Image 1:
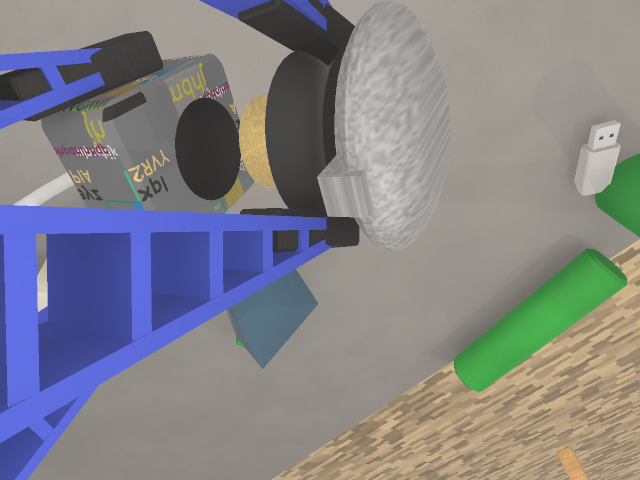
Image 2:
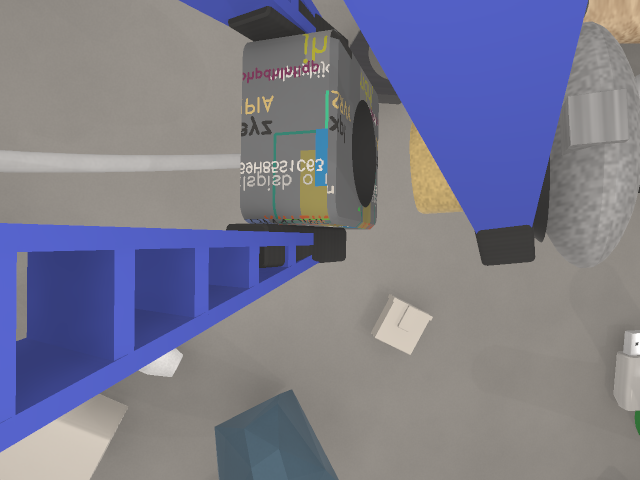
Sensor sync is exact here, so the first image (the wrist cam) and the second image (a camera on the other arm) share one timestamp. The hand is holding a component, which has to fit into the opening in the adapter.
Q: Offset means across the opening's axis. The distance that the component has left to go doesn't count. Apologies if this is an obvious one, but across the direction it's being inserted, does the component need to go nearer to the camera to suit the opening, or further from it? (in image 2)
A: nearer
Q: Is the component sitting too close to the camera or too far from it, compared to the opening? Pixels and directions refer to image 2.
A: Too far
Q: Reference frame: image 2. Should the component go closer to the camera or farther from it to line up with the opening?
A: Closer
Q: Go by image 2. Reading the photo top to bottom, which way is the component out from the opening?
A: Toward the bottom
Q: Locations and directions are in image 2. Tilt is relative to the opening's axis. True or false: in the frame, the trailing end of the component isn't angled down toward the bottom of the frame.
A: True
